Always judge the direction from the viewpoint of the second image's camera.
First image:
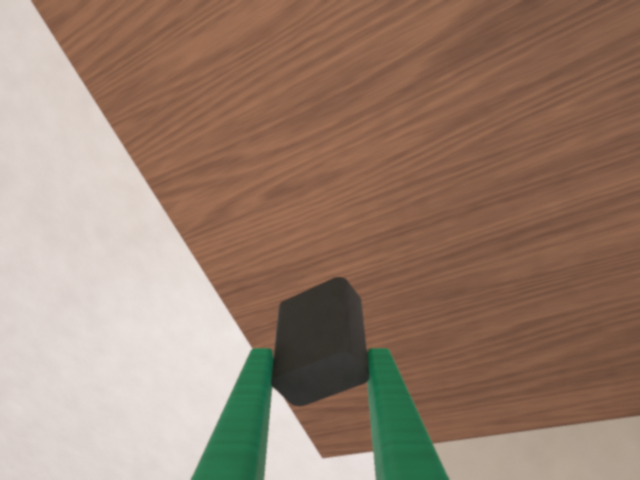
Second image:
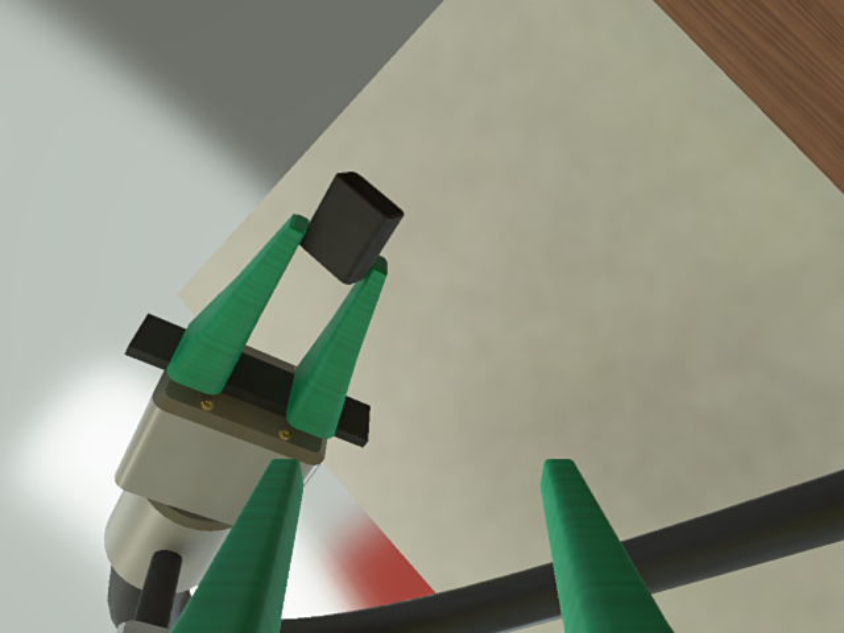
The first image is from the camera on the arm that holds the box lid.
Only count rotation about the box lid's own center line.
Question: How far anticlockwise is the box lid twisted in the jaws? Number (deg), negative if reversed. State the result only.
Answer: -31

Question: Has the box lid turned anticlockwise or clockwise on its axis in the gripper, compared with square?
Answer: clockwise

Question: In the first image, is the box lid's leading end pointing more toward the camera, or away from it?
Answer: away
